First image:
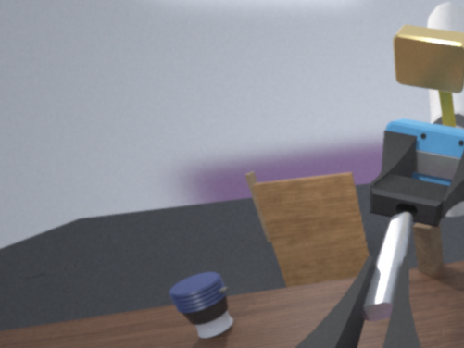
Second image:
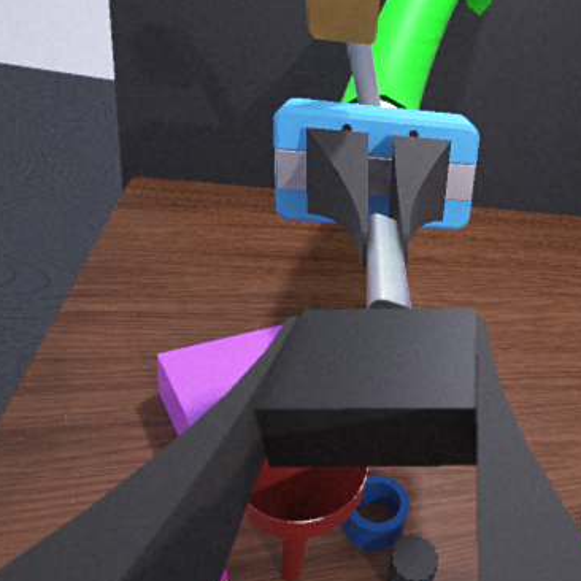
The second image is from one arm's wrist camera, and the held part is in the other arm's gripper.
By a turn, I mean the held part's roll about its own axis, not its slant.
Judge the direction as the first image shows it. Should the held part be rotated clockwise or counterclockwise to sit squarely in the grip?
clockwise

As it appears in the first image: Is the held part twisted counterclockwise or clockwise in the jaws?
counterclockwise

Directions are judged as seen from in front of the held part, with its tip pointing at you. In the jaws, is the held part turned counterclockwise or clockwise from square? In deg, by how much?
clockwise, 19°

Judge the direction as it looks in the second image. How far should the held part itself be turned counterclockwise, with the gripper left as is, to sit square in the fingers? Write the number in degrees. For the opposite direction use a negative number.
19
